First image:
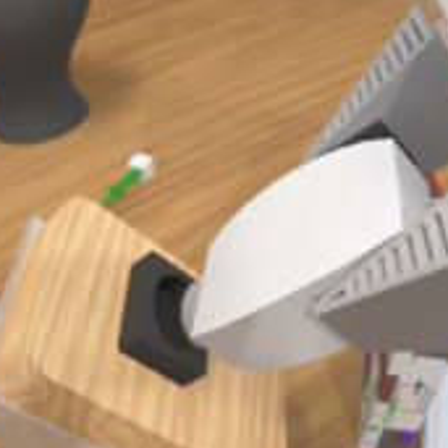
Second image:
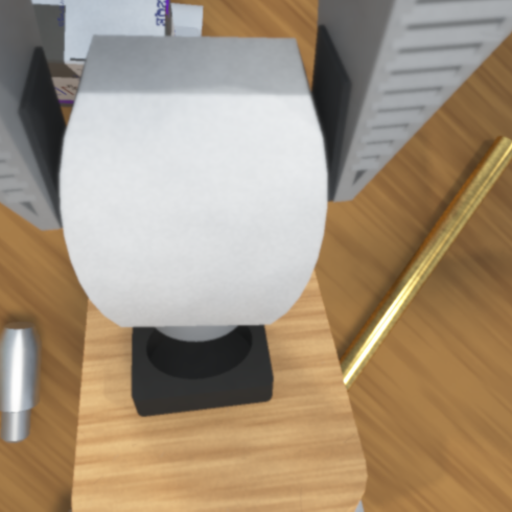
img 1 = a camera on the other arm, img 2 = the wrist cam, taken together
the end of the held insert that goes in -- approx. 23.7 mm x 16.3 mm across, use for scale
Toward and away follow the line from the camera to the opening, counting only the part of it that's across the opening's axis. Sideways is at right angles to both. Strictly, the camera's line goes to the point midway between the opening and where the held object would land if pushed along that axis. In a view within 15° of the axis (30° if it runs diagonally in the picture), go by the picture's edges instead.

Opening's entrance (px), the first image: [178, 311]
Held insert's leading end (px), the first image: [202, 315]
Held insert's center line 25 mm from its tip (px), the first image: [267, 280]
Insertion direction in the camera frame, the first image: [-0.71, 0.37, 0.60]
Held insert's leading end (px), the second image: [196, 313]
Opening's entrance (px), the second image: [199, 342]
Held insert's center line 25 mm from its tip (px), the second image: [196, 250]
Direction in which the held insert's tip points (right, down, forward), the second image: [-0.05, 0.70, 0.71]
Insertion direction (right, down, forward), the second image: [0.02, 0.70, 0.72]
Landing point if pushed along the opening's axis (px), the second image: [197, 321]
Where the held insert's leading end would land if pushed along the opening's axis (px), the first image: [193, 320]

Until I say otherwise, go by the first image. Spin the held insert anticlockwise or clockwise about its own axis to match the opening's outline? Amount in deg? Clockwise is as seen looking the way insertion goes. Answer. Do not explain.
4 degrees anticlockwise

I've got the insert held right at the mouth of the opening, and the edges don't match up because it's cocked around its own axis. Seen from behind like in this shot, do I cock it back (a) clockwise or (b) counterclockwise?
b

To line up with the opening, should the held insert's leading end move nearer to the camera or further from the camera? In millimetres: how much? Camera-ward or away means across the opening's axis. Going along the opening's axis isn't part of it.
3.8 mm nearer

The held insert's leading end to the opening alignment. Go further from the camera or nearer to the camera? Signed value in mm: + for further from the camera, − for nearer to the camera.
-3.8

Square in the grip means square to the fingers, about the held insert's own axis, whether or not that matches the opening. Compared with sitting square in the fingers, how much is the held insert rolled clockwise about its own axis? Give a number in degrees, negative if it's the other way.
4

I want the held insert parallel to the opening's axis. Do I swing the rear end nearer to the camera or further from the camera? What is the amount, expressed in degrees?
3 degrees further

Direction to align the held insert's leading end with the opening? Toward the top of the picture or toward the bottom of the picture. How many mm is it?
4.7 mm up

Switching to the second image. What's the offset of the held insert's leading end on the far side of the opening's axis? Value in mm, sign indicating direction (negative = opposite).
6.0

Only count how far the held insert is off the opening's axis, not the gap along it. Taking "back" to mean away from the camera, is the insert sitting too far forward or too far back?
too far back
